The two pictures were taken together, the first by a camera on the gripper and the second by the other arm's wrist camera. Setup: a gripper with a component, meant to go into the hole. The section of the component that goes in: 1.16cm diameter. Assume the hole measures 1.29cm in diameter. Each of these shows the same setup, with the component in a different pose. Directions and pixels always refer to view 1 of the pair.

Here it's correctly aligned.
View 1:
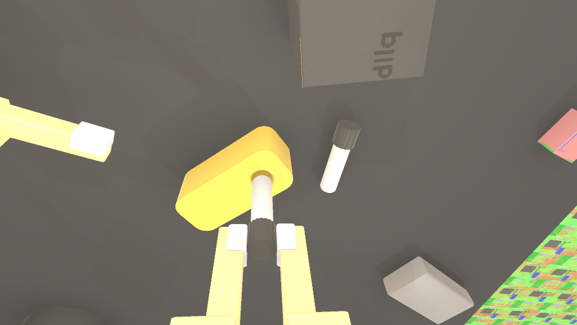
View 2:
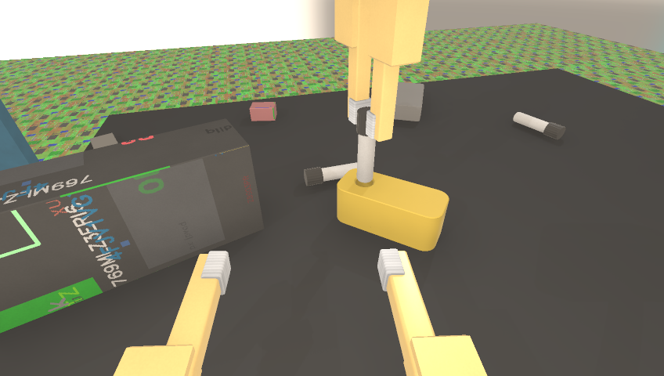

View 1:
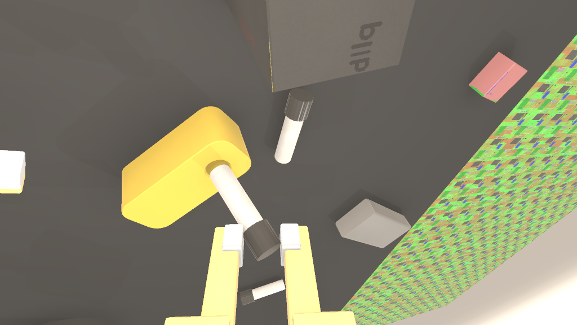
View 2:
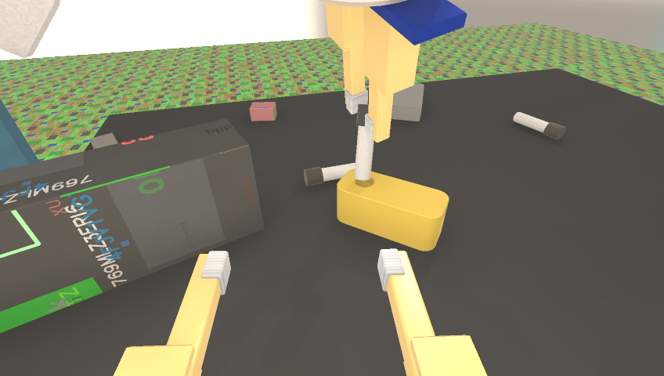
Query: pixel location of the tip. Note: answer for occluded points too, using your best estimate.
(218, 170)
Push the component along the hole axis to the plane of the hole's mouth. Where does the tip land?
(217, 166)
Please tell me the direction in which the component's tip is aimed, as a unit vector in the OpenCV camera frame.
[-0.56, -0.75, 0.36]

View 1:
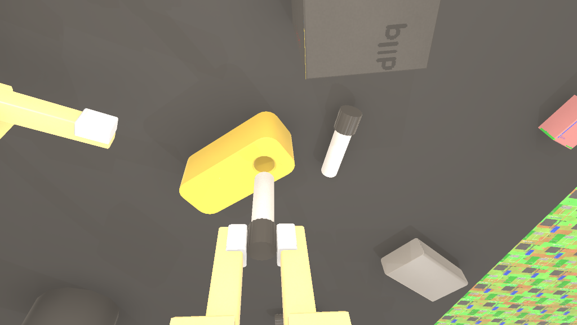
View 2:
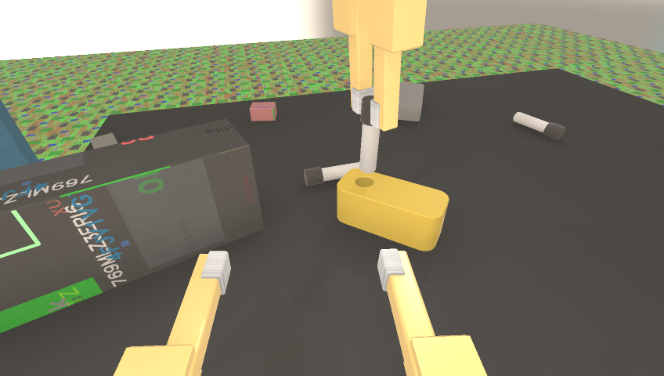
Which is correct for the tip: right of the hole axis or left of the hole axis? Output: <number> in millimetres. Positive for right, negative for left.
0
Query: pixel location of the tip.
(264, 178)
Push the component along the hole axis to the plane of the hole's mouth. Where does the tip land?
(264, 168)
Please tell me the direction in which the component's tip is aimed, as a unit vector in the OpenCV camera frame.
[-0.03, -0.62, 0.78]

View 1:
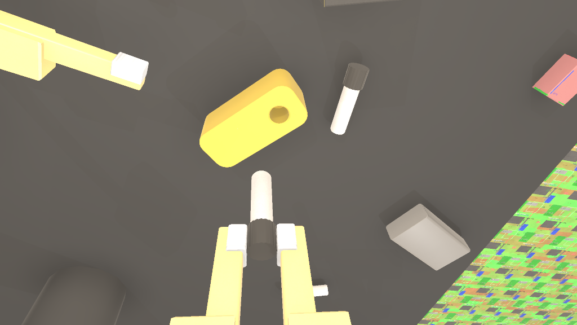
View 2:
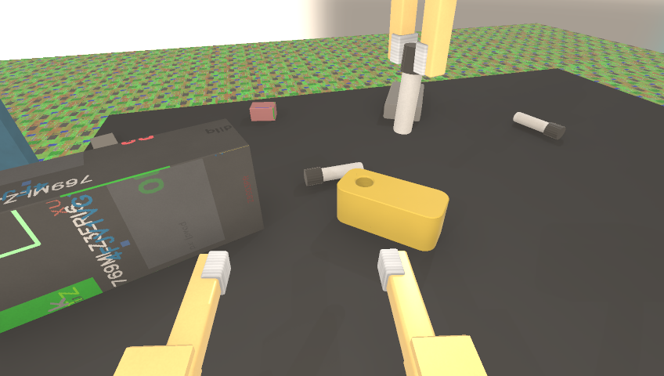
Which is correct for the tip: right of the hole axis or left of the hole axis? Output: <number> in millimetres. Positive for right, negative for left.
-13
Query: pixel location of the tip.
(261, 177)
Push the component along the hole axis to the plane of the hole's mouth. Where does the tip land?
(261, 139)
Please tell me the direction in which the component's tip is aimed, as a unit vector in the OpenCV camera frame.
[-0.07, -0.64, 0.76]

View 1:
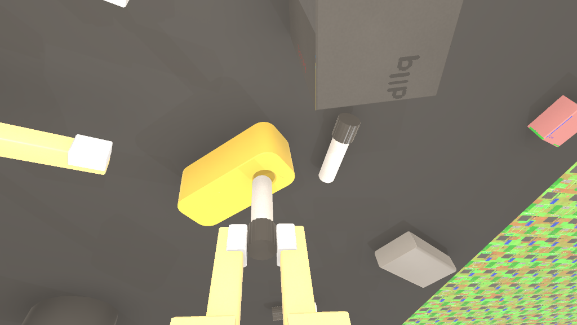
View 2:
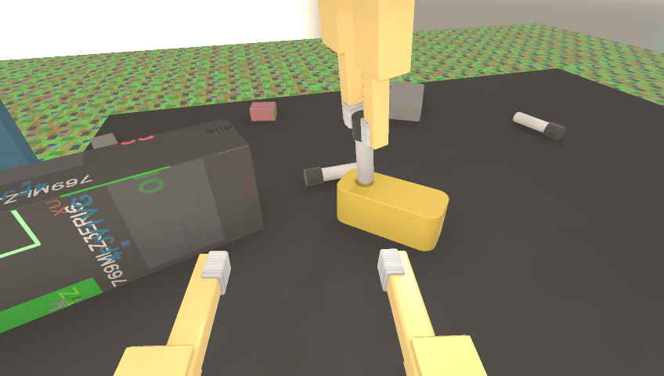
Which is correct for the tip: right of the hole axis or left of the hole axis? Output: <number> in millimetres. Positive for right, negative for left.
-2
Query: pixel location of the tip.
(262, 182)
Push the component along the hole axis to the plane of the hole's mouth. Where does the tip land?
(261, 178)
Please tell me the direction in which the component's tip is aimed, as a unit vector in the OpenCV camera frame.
[-0.06, -0.57, 0.82]

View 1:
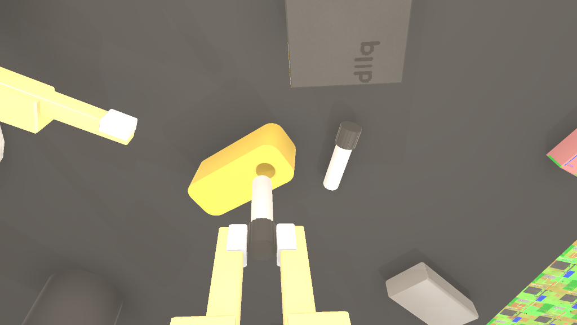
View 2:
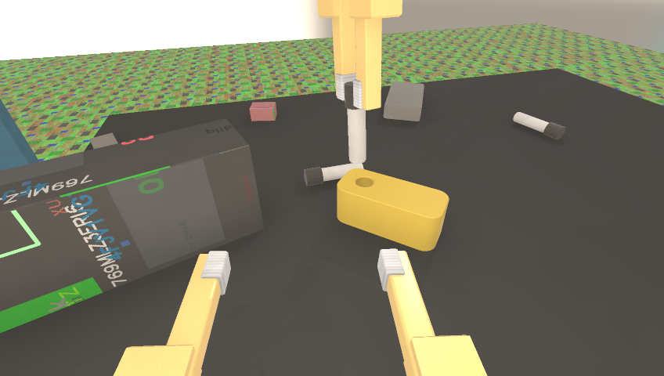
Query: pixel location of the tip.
(262, 182)
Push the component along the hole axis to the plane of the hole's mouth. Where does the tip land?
(265, 164)
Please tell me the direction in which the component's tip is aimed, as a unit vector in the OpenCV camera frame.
[-0.06, -0.57, 0.82]
